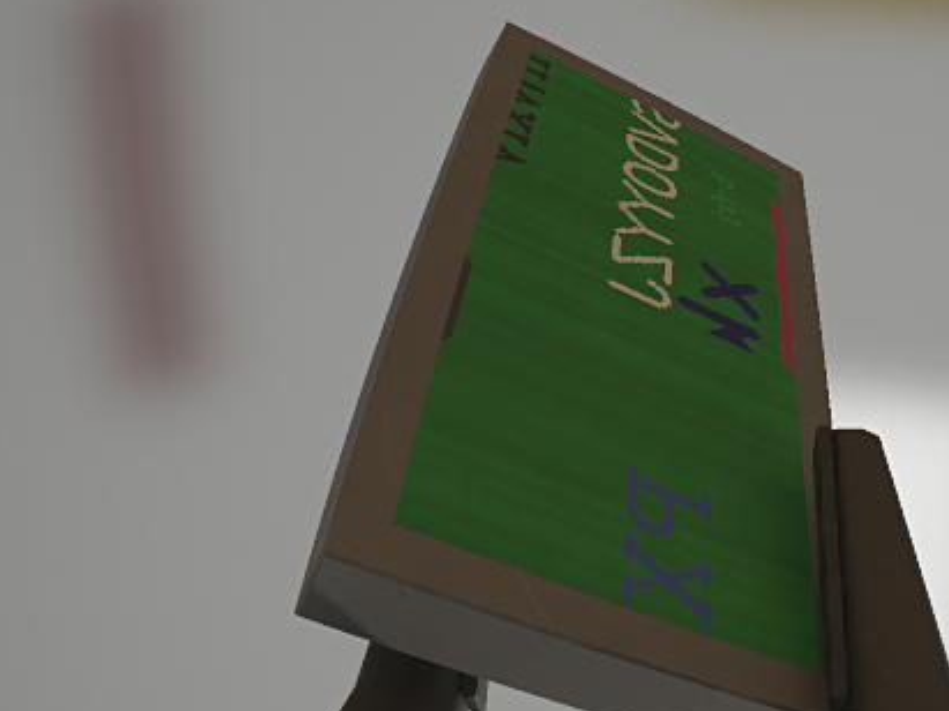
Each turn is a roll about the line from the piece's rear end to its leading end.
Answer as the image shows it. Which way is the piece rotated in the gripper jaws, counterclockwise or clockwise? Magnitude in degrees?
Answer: 29.6° clockwise
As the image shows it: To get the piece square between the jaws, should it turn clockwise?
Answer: No
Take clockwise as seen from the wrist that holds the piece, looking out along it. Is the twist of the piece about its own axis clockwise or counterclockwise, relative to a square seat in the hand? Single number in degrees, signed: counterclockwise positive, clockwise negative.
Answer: -29.6
